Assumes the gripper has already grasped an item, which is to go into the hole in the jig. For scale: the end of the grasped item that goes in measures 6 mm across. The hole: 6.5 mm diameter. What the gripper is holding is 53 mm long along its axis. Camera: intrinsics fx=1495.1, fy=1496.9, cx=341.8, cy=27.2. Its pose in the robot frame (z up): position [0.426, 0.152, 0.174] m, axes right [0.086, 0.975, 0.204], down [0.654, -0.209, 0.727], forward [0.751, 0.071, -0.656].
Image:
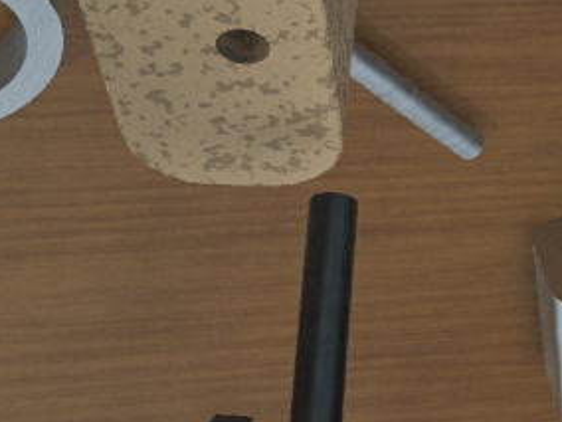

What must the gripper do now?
Swing the item's back end 10 degrees towards the camera, pivoting on its tip. Move the item 13.3 mm left and 15.6 mm towards the camera. Then push it straight in.
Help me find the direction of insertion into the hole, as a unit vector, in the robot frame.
[0.00, 0.28, -0.96]
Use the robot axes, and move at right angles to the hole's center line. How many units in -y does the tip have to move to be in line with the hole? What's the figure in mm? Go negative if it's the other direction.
+9.6
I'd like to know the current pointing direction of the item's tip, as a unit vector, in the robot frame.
[-0.18, 0.29, -0.94]
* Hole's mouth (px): (242, 46)
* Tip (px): (333, 202)
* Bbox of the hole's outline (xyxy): [215, 28, 270, 64]
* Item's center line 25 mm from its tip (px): (317, 405)
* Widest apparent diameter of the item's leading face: 49 px
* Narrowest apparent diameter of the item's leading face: 20 px
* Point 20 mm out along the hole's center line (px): (219, 186)
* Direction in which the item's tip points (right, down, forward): [0.07, -0.86, 0.50]
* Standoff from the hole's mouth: 9.7 mm
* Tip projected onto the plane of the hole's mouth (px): (340, 138)
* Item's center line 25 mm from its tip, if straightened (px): (314, 389)
